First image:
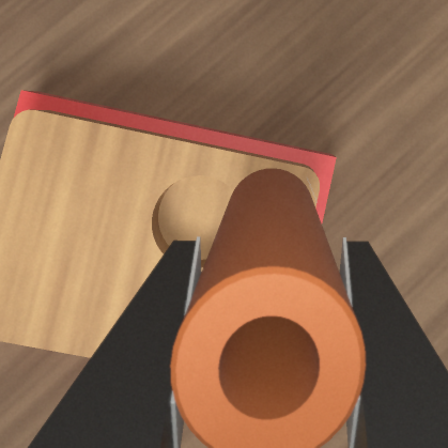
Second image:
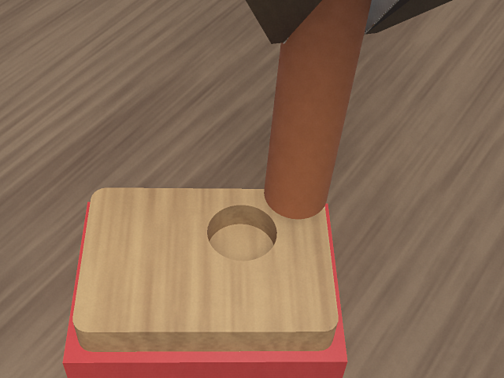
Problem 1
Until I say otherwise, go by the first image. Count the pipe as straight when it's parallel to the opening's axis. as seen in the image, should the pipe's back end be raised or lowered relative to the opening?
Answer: it should be raised.

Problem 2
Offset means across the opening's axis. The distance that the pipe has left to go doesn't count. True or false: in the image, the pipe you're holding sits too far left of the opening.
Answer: False

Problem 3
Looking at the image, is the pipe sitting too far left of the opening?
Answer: No

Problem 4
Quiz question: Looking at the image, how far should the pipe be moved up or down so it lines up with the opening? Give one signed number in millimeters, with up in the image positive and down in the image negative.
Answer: -4 mm
